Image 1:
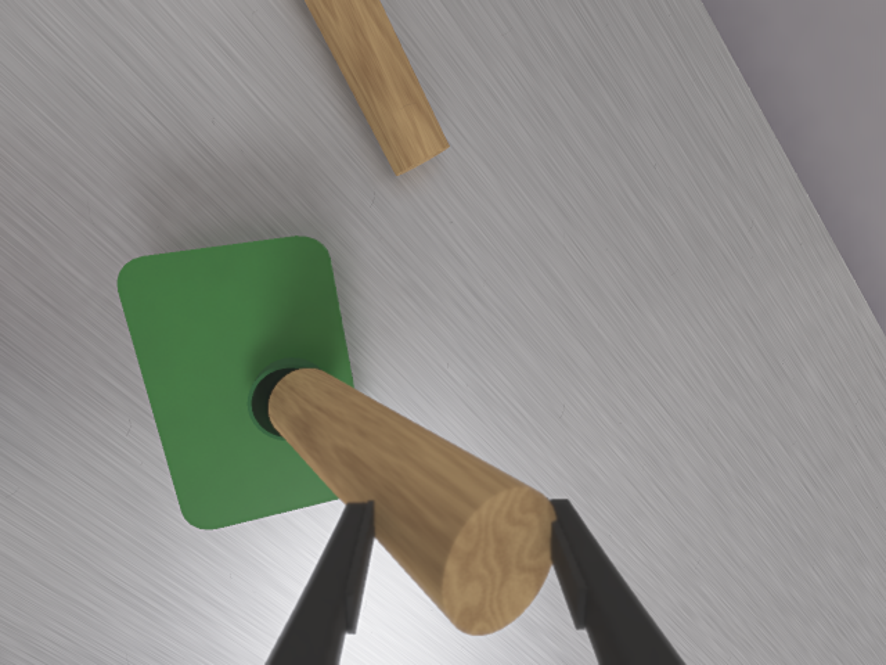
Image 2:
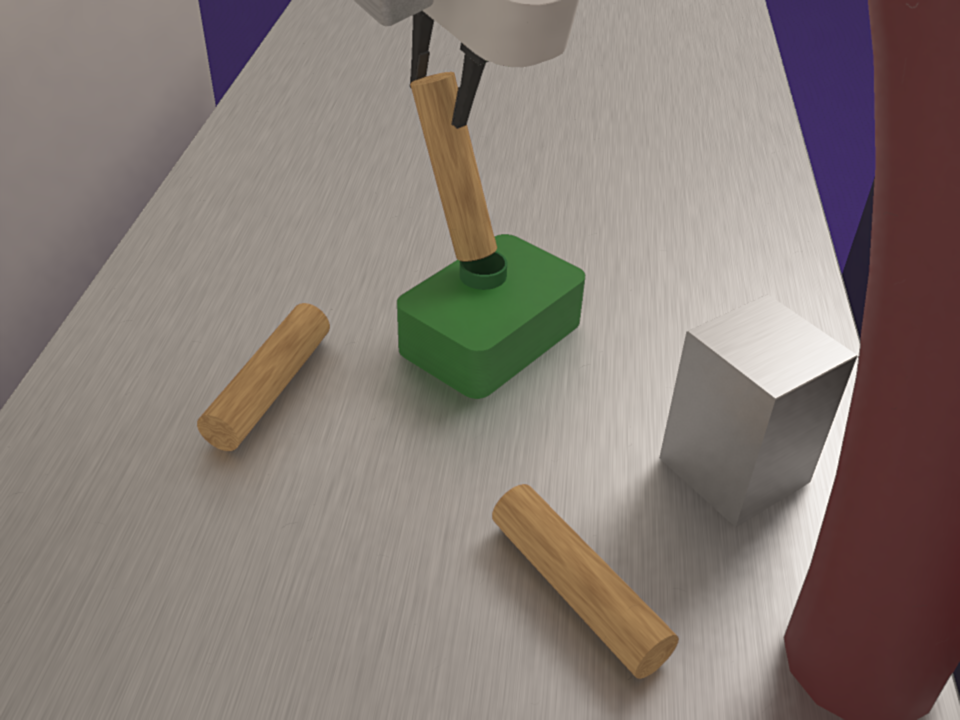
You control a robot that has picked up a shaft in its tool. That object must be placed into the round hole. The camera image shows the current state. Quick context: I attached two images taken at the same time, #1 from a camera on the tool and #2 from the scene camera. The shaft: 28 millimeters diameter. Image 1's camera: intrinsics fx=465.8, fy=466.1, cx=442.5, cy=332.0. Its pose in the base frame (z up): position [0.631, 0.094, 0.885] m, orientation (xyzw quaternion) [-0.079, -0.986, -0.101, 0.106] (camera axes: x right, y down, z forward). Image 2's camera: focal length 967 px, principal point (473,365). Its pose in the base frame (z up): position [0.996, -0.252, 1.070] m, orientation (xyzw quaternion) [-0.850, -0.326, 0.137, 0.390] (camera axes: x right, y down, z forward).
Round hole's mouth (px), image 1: (290,403)
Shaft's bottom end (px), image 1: (305,403)
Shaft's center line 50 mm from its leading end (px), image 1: (359,446)
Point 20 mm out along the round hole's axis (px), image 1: (285,421)
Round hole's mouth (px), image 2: (483,262)
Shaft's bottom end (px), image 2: (476,252)
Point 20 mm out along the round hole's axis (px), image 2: (484,237)
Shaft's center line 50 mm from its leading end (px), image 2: (458,180)
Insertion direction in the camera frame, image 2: [-0.02, 0.75, 0.66]
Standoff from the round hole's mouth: 5.2 mm
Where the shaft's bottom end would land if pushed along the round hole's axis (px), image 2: (476,258)
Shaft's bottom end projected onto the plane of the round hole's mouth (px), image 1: (306,399)
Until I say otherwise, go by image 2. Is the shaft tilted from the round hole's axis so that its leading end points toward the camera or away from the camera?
Toward
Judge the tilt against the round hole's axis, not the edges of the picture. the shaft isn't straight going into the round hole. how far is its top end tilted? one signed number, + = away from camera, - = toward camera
+15°
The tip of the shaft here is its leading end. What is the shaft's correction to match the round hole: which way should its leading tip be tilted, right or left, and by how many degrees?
Left, 15 degrees
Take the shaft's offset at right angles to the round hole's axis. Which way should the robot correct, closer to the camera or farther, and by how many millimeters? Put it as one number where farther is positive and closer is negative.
-4.0 mm
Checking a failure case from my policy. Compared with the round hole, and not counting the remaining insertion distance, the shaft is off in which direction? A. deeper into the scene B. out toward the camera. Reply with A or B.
A
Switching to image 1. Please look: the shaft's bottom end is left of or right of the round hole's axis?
Right
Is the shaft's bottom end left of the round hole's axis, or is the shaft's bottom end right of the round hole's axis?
Right
